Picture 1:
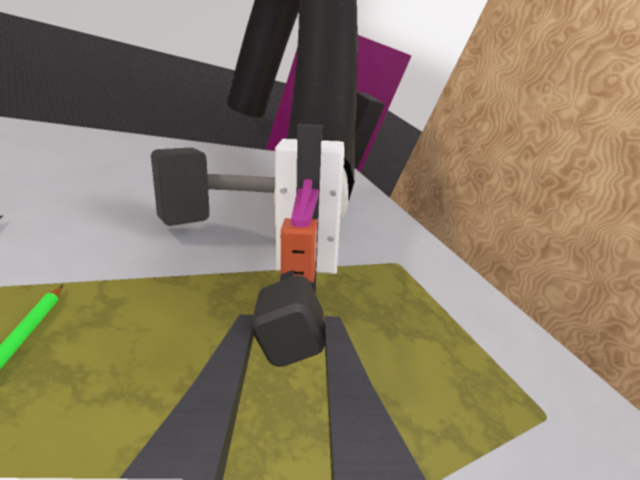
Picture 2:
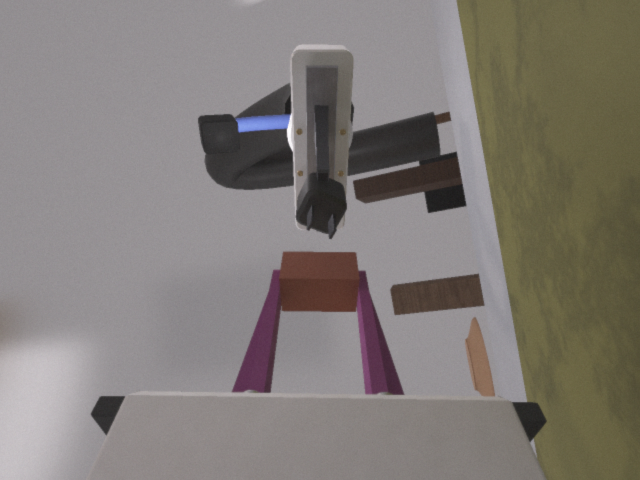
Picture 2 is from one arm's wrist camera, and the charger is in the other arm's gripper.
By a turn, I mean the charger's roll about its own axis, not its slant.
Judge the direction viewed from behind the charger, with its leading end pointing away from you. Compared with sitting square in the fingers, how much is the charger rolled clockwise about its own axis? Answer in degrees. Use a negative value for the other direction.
-24.4
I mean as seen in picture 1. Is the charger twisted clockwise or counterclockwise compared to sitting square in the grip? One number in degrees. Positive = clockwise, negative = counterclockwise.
-24.4
